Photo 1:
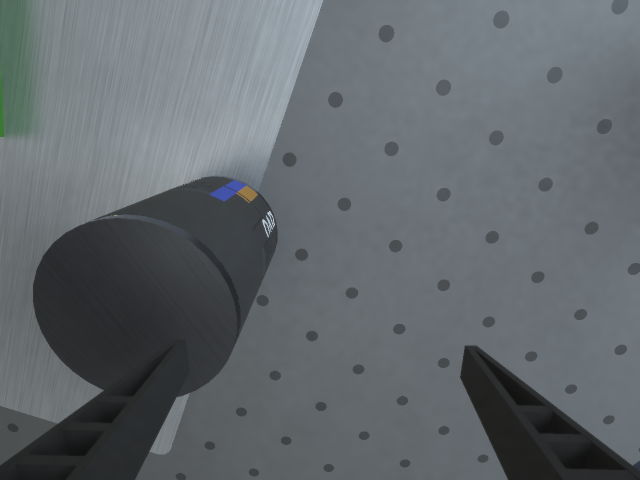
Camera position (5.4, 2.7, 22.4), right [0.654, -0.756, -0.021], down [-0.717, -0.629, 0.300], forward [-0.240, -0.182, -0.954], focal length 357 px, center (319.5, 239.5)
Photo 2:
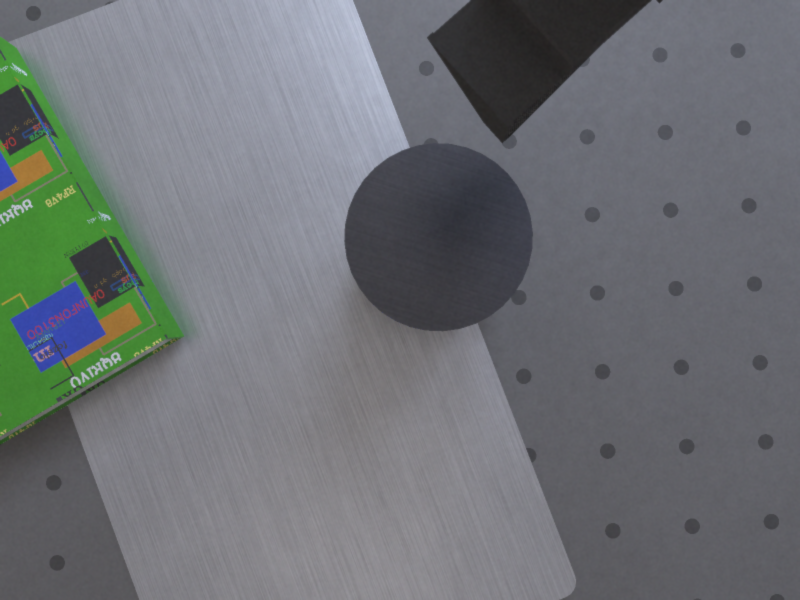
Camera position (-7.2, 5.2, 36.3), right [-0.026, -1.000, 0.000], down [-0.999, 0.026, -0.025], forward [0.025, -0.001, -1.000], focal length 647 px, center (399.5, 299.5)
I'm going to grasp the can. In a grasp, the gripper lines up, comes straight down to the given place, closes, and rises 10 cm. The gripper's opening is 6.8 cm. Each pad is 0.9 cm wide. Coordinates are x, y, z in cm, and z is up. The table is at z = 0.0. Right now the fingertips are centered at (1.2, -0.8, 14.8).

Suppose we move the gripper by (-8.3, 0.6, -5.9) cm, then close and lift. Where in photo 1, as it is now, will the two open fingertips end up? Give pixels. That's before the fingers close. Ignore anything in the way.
(123, 384) and (270, 388)

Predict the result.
The fingers miss it, and close on air.

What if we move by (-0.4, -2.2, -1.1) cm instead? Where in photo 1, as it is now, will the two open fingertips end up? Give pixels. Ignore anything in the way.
(256, 383) and (491, 388)

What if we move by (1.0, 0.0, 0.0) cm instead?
(212, 328) and (495, 333)

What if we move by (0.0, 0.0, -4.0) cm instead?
(229, 287) and (421, 290)

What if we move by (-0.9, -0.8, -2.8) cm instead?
(221, 335) and (426, 339)

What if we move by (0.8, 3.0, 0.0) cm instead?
(99, 259) and (397, 263)

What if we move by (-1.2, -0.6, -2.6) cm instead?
(210, 342) and (418, 346)

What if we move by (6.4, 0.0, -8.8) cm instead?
(344, 141) and (499, 143)
